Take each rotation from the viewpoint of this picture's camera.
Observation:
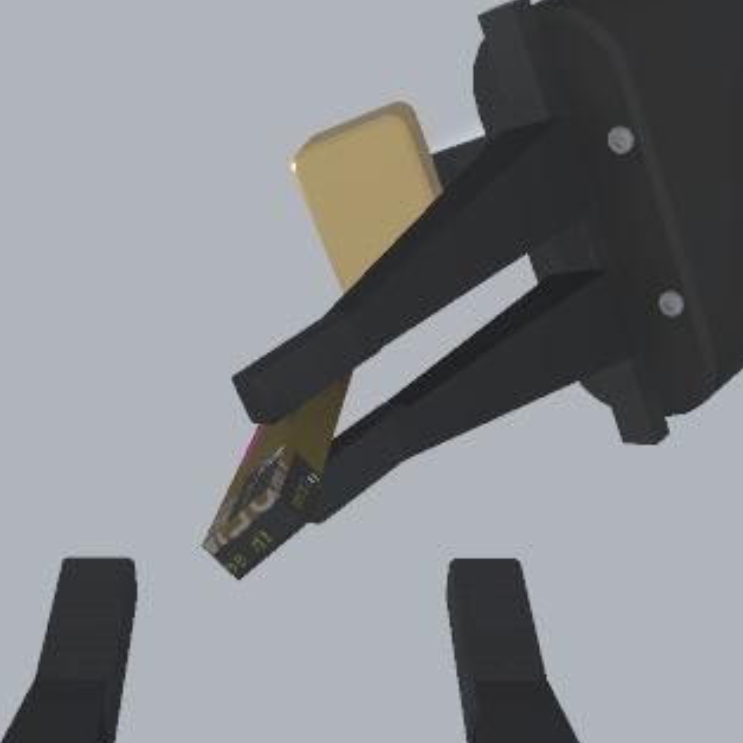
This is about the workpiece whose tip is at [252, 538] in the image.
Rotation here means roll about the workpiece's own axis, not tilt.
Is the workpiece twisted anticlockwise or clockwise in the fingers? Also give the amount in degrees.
21° anticlockwise
